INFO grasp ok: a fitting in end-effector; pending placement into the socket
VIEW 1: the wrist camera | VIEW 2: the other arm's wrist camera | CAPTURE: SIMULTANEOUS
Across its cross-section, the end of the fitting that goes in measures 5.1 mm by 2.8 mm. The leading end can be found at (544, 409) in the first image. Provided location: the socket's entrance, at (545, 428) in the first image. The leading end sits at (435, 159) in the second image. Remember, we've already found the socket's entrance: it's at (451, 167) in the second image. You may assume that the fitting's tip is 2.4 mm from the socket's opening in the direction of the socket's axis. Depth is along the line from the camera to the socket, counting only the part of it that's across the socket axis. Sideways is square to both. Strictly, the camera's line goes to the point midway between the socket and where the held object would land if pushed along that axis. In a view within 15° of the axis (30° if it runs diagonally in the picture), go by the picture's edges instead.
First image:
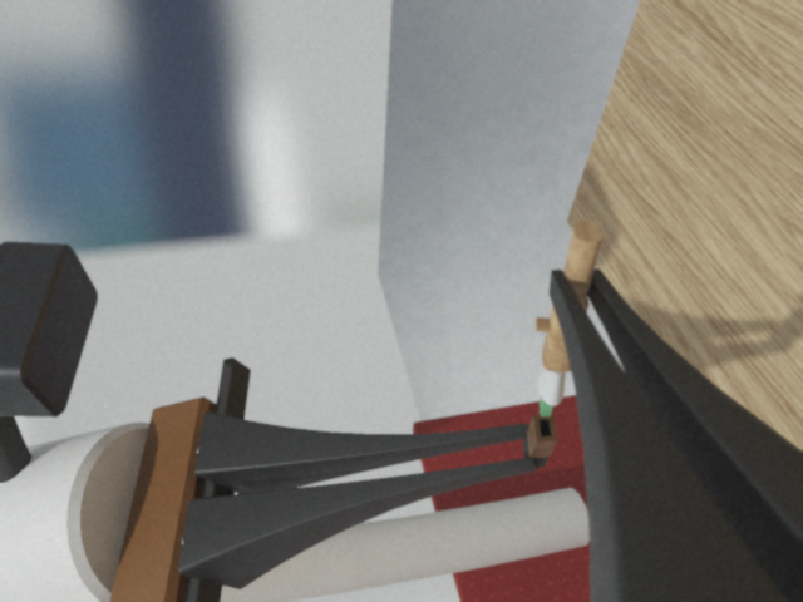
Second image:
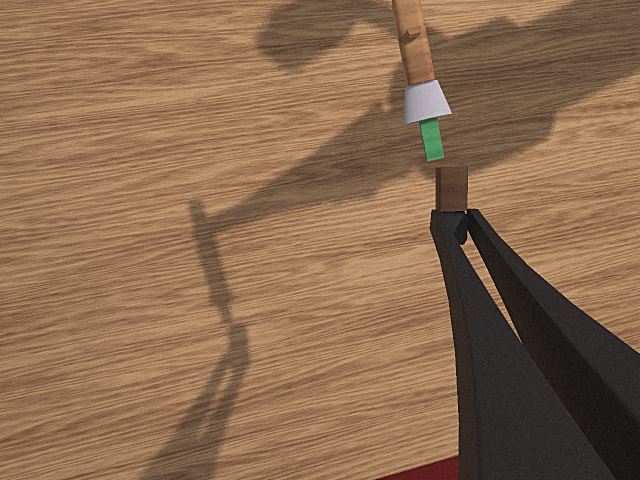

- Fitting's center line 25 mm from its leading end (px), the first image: (557, 356)
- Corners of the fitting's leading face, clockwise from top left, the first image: (539, 402), (548, 402), (550, 416), (540, 416)
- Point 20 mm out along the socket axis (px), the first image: (557, 399)
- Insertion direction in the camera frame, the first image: [0.02, 0.56, 0.83]
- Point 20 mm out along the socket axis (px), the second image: (451, 100)
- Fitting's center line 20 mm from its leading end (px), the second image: (423, 94)
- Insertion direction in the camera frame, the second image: [0.02, 0.99, 0.12]
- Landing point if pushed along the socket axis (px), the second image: (435, 167)
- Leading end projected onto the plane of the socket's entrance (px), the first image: (543, 412)
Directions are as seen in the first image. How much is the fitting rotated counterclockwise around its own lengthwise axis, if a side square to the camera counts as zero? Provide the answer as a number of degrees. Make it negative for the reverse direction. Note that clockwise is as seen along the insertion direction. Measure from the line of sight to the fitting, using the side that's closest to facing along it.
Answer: +15
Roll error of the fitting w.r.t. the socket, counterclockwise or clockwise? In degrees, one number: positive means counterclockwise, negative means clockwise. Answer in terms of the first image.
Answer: -6
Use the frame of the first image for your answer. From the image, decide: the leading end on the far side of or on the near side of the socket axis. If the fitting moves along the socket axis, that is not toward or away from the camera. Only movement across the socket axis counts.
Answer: Far side
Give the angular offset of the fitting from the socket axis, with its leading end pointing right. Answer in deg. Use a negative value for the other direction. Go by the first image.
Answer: +5
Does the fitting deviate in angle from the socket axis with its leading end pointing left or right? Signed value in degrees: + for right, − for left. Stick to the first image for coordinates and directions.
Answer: +5
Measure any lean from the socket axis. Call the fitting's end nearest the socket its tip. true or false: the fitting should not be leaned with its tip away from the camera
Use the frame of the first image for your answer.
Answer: false
